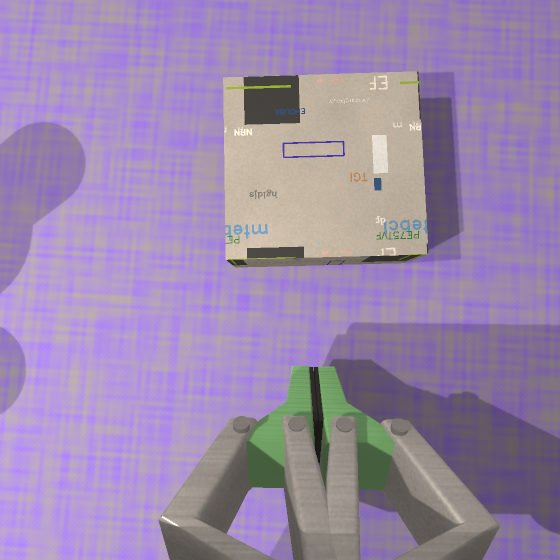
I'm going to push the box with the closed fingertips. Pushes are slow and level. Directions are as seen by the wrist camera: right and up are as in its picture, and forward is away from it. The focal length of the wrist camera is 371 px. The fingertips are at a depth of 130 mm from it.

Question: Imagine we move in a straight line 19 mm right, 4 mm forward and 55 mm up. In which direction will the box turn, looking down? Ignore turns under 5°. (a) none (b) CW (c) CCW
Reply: c

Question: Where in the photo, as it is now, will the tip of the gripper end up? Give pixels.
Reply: (365, 232)
